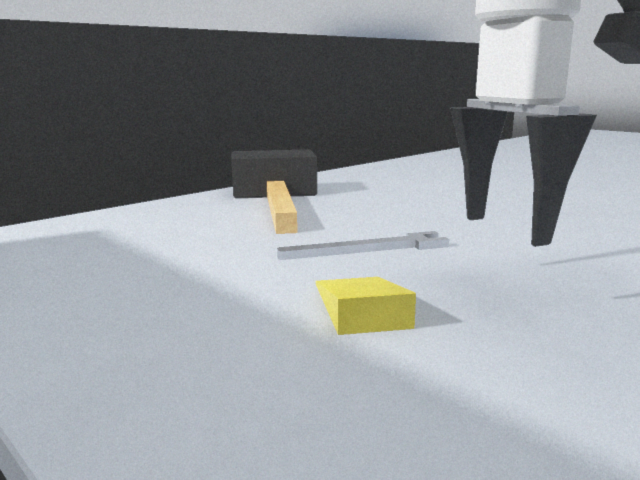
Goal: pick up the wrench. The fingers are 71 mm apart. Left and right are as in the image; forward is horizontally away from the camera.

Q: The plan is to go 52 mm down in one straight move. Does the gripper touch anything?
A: Yes
